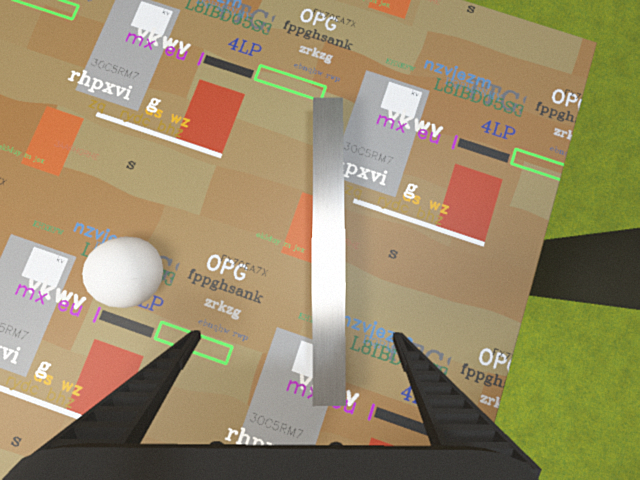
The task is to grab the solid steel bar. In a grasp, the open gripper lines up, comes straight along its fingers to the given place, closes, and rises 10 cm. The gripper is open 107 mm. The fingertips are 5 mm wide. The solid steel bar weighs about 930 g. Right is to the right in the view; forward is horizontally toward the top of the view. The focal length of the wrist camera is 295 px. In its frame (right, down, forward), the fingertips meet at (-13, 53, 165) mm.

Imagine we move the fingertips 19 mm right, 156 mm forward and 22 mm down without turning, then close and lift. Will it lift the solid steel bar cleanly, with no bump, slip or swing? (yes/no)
no

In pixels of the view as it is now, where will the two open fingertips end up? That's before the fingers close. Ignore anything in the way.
(251, 92) and (407, 94)

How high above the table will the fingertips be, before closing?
59 mm

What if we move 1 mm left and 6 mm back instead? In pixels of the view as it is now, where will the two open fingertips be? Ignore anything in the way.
(199, 344) and (390, 346)

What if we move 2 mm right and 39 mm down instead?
(225, 321) and (380, 322)

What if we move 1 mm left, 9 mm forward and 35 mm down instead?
(221, 308) and (378, 310)
